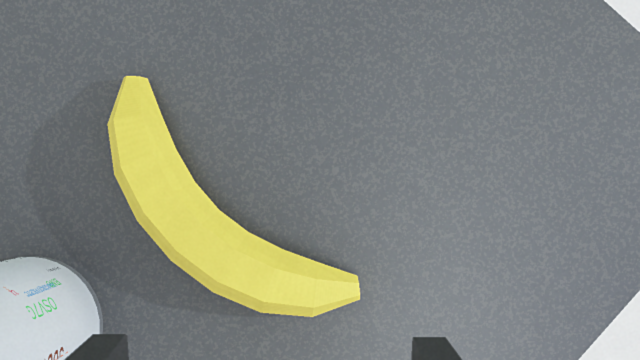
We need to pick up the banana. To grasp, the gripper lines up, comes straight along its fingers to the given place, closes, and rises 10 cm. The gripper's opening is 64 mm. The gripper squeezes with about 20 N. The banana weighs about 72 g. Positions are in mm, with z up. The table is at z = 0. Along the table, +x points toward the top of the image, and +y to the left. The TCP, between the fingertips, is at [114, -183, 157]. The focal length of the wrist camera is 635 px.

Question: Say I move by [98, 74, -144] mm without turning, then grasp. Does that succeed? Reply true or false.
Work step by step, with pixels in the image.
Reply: Open fingertips: [60, 55] and [201, 56]
Their height above the table: 13 mm
Way in: clear.
Between the pads: nothing. They close 5 mm to the side of it.
Answer: false

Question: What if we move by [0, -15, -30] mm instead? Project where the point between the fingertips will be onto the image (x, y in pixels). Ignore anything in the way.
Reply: [333, 325]

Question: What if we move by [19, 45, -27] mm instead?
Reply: [108, 257]
